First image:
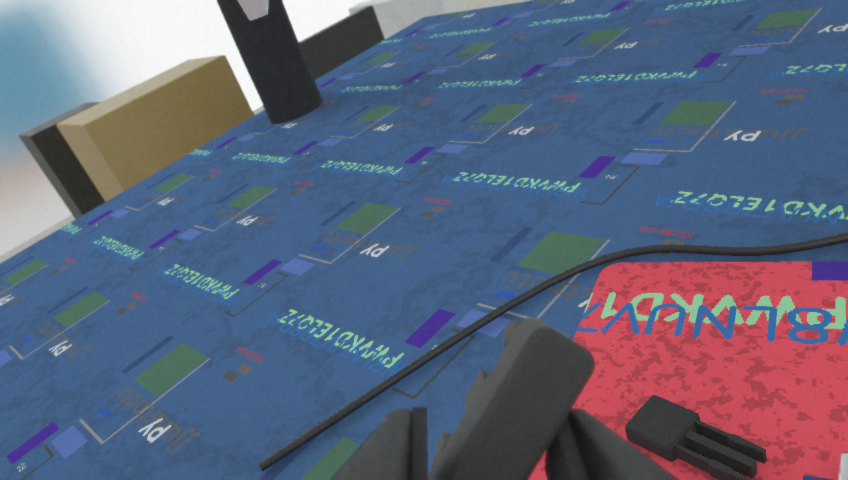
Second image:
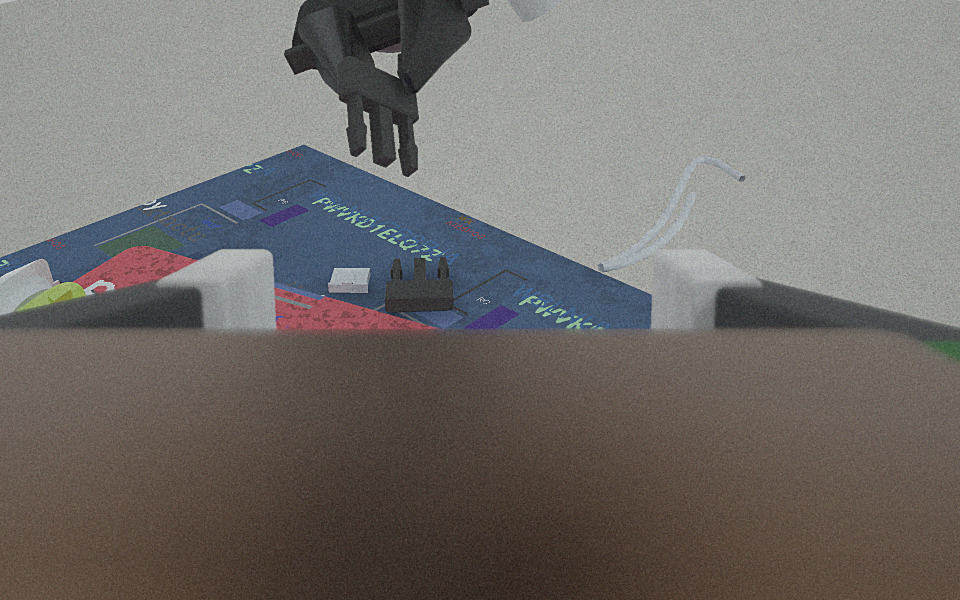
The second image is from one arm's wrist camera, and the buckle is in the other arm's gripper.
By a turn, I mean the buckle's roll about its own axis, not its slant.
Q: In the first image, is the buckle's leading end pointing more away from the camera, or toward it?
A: away
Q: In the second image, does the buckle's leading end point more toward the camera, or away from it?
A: toward
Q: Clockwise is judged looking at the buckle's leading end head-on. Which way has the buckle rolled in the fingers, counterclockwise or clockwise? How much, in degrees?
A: counterclockwise, 31°
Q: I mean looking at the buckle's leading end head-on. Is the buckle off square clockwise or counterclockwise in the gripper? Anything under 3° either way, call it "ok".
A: counterclockwise
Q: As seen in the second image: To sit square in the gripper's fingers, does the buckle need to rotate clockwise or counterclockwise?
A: clockwise
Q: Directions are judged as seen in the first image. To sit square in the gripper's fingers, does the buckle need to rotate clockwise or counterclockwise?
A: counterclockwise
